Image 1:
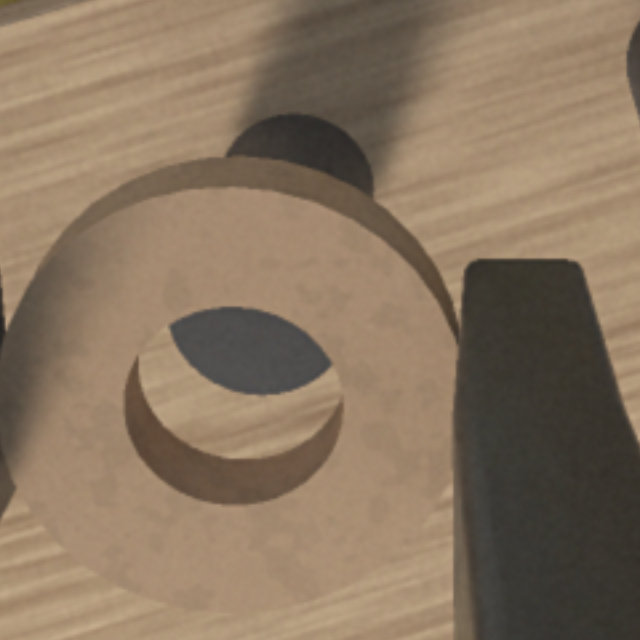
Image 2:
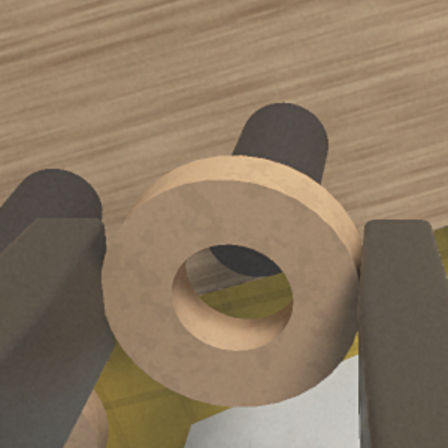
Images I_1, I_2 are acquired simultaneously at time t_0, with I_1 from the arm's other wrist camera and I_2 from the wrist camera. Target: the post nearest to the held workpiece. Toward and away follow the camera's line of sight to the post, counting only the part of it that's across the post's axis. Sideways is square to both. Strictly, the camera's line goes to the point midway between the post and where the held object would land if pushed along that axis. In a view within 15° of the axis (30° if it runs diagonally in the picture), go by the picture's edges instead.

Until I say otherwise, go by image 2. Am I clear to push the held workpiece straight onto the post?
Yes. It's lined up and straight, so slide it straight on.
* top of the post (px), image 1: (260, 310)
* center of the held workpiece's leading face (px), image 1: (243, 365)
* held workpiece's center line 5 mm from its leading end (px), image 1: (237, 391)
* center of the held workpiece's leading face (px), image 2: (244, 269)
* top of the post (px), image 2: (256, 231)
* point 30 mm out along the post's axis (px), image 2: (219, 343)
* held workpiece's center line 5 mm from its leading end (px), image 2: (237, 287)
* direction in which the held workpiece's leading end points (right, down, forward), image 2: [-0.04, -0.42, 0.91]
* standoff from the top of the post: 12 mm
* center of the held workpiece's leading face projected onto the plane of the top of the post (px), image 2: (256, 230)
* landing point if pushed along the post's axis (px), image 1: (259, 311)
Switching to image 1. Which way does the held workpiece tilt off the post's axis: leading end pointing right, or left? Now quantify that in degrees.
left, 2°
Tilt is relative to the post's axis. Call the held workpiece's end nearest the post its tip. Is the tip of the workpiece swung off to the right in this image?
No.
